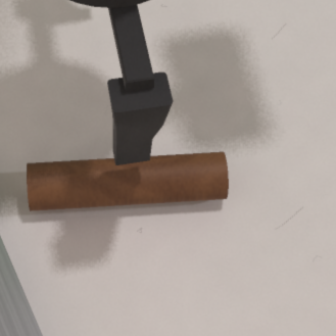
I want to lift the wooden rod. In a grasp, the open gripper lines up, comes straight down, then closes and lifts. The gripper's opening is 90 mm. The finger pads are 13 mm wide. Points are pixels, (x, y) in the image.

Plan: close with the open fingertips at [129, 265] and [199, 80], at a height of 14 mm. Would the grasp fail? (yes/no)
yes
